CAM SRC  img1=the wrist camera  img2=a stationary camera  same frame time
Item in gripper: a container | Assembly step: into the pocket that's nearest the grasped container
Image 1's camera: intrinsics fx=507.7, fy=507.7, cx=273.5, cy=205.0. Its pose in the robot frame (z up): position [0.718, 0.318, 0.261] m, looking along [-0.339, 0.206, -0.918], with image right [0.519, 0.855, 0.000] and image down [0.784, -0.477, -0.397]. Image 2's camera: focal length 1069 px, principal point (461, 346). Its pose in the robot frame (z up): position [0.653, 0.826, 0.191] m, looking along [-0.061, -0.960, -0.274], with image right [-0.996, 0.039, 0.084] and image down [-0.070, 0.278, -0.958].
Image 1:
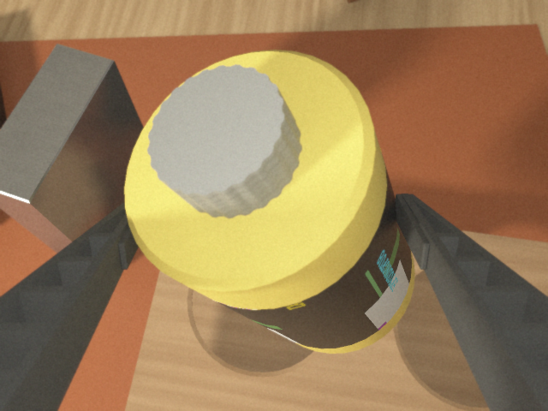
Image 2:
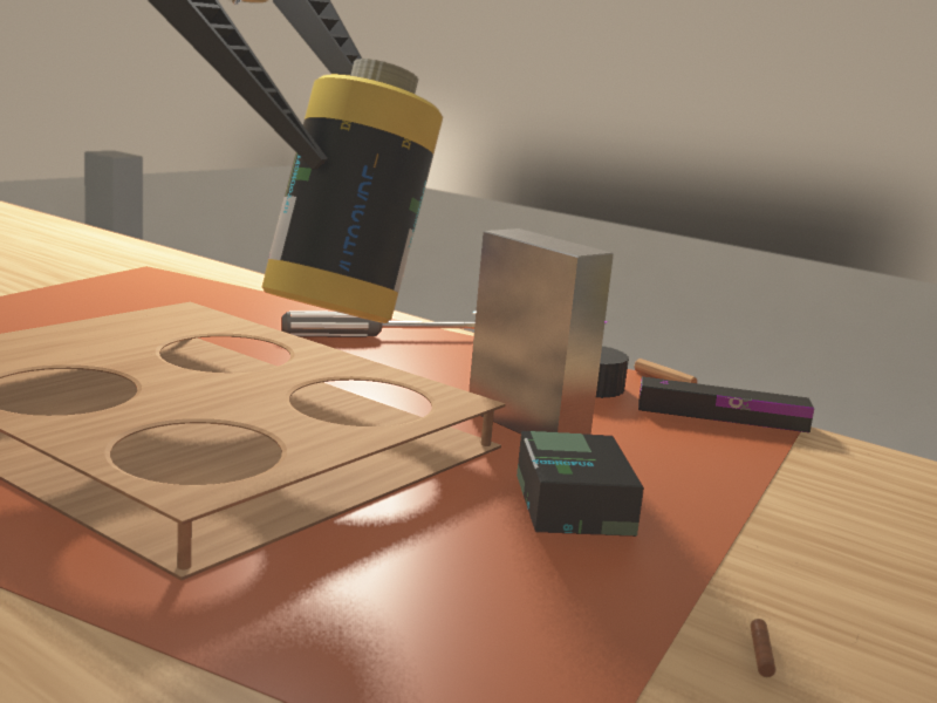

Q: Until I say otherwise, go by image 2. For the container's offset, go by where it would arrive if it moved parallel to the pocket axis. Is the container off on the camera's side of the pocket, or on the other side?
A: the camera's side

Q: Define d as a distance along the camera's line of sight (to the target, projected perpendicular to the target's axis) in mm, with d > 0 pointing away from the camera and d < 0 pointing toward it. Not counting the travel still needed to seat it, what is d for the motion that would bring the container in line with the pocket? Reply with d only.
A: 22

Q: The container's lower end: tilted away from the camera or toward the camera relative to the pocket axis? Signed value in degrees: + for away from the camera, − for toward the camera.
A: -15.6

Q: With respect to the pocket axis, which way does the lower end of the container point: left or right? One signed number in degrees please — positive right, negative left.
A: -11.0

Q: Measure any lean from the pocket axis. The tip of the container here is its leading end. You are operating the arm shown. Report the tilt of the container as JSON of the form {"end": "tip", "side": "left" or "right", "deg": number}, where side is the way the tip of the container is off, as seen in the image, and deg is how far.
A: {"end": "tip", "side": "left", "deg": 11.0}

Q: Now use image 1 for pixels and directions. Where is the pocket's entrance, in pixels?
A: (263, 297)

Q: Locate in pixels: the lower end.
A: (335, 274)

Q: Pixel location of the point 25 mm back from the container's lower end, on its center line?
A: (319, 254)

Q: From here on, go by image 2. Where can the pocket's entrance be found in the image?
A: (361, 399)

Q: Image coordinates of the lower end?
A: (325, 308)

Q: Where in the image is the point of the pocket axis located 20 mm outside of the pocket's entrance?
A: (363, 359)

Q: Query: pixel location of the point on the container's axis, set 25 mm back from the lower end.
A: (339, 253)

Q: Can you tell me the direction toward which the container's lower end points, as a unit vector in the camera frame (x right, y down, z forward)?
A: [-0.25, 0.97, -0.01]

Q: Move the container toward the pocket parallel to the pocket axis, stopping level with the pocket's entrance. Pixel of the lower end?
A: (320, 413)

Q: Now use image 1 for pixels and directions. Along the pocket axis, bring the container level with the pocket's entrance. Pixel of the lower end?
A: (323, 303)
